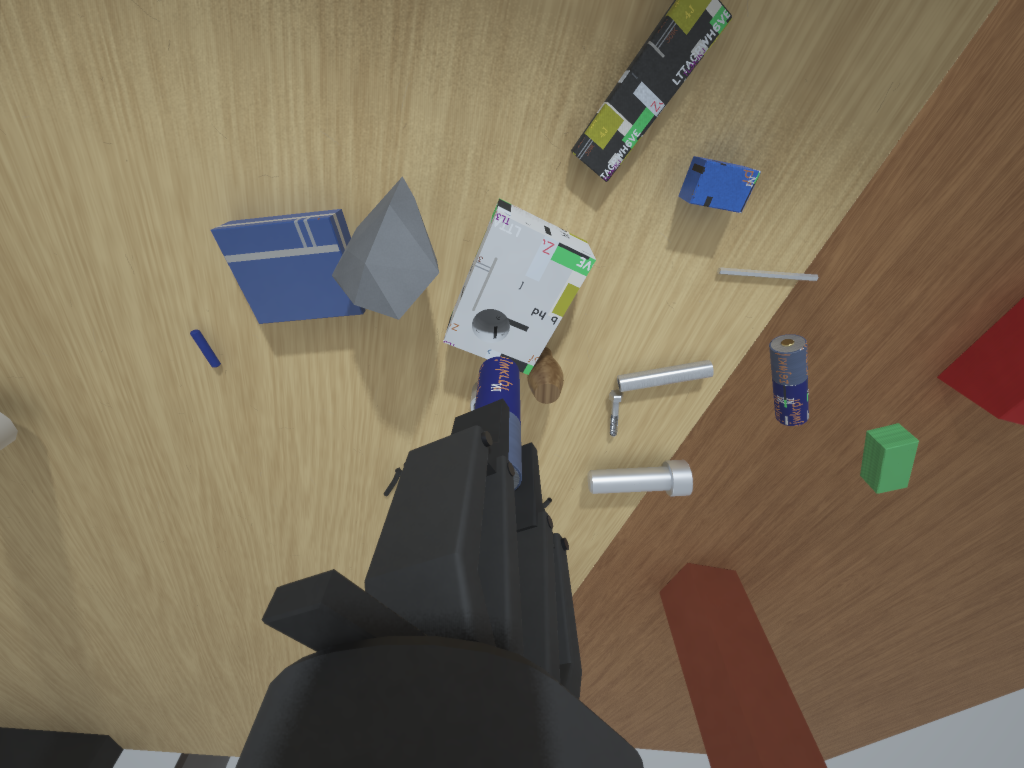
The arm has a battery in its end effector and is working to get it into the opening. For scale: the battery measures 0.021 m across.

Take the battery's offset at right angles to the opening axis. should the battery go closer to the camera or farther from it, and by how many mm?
closer to the camera, 5.7 mm
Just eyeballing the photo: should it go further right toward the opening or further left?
It should go further left.
